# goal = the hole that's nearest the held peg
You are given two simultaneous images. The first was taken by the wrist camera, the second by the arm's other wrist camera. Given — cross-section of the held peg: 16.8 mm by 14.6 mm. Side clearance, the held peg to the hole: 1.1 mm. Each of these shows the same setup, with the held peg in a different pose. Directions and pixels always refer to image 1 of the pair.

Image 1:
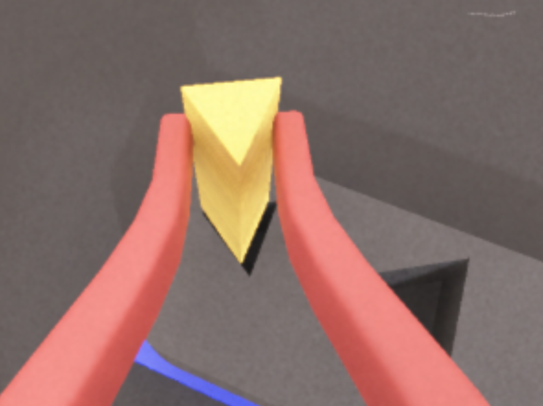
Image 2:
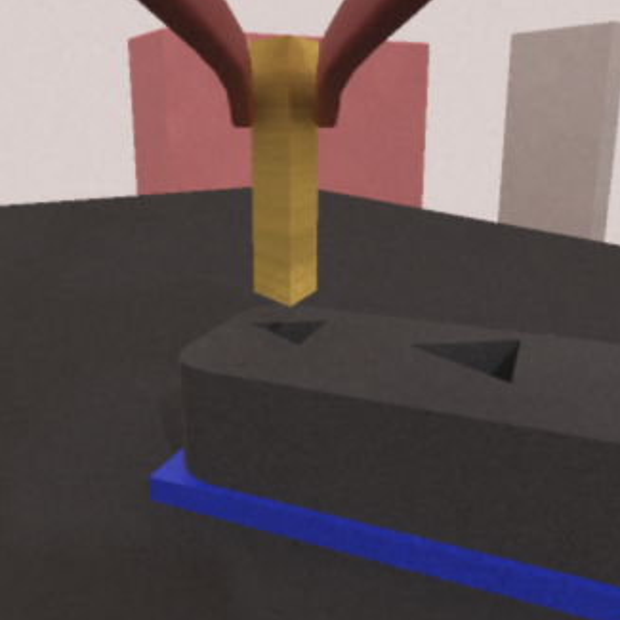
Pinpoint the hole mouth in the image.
(243, 229)
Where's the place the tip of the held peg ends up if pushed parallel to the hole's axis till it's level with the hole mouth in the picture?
(237, 233)

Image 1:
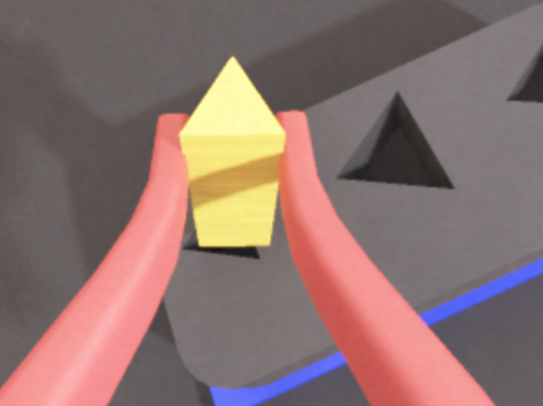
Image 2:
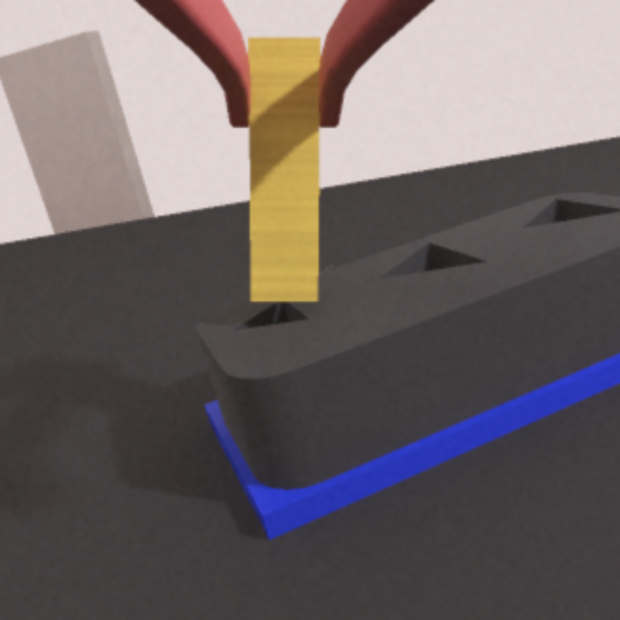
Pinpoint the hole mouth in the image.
(224, 229)
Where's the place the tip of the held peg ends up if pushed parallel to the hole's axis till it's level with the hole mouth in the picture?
(238, 229)

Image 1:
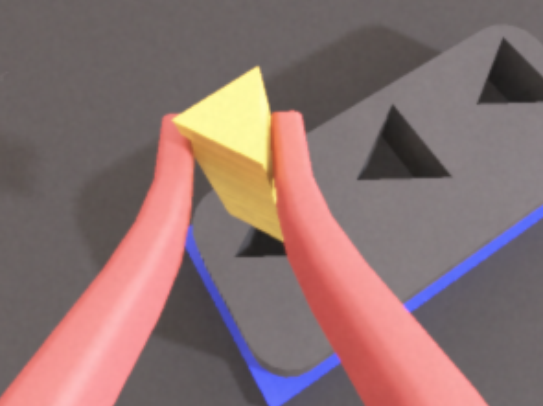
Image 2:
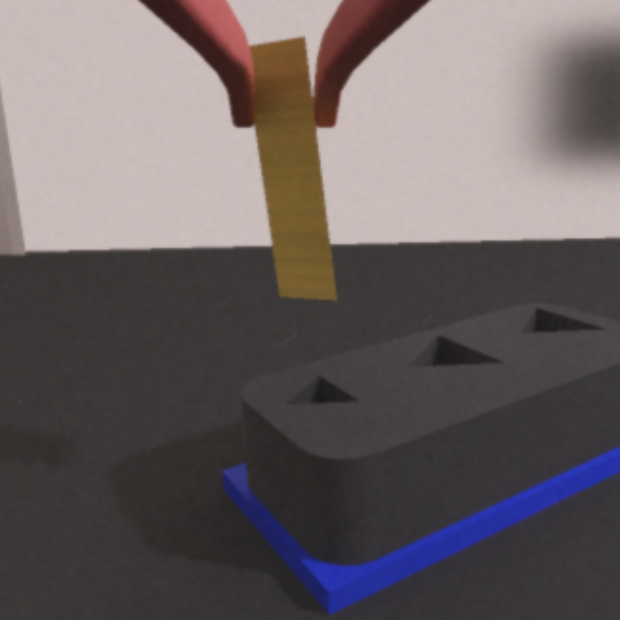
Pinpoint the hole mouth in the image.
(269, 235)
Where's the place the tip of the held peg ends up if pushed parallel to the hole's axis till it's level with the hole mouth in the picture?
(268, 241)
